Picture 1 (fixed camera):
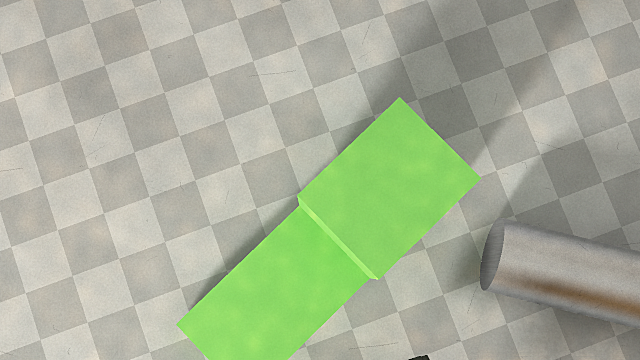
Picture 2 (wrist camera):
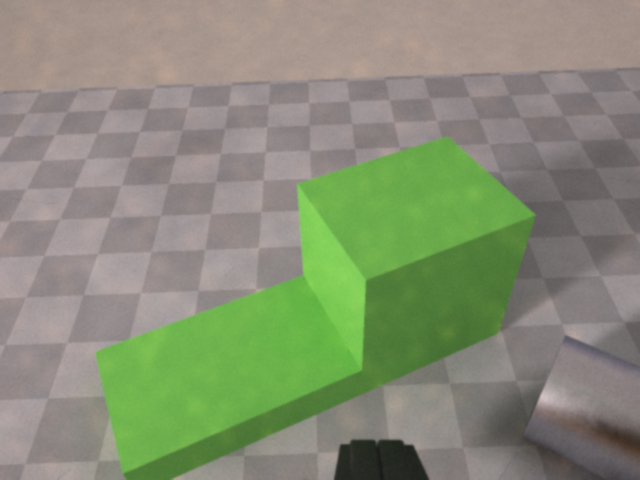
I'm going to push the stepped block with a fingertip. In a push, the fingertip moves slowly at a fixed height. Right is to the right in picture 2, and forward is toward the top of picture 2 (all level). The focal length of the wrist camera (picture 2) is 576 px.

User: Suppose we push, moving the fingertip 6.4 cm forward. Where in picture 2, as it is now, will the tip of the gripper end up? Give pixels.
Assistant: [364, 290]

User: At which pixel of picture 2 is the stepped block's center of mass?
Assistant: [360, 291]

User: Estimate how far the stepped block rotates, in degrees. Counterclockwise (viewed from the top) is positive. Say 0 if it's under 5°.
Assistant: 0

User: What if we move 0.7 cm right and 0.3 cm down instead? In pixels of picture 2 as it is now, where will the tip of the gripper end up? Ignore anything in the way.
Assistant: [400, 474]

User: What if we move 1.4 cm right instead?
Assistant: [427, 470]

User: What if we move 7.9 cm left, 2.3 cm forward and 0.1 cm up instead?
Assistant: [107, 395]
